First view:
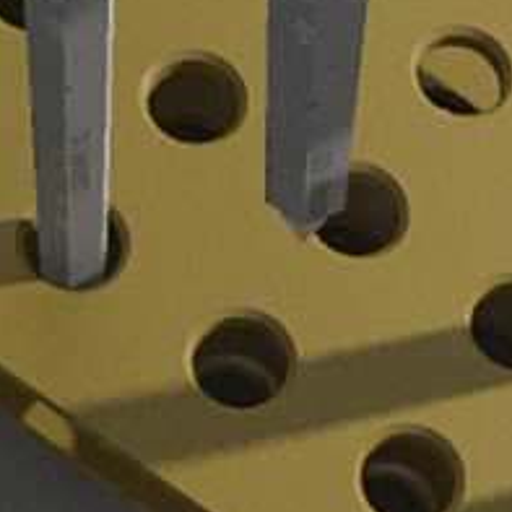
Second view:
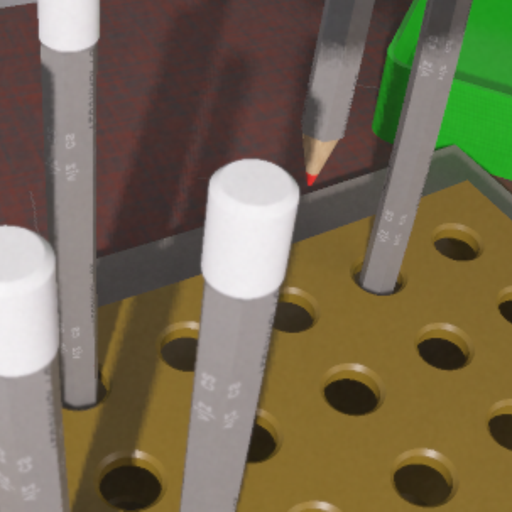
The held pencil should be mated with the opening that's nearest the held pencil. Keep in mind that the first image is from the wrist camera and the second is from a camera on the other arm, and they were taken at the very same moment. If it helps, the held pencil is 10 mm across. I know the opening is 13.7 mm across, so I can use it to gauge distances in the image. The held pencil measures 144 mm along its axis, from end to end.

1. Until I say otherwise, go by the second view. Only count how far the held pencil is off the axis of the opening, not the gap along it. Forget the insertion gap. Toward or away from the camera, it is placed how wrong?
Too much toward the camera
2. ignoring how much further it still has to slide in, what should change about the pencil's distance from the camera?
make it farther
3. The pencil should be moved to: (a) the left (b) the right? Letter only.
b
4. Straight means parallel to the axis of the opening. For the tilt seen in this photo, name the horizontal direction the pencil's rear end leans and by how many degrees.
Right, 2°
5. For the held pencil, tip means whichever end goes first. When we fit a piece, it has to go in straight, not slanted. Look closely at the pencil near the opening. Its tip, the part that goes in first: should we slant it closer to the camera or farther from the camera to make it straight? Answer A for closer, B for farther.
B
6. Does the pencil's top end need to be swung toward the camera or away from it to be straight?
The top end needs to be swung toward the camera.
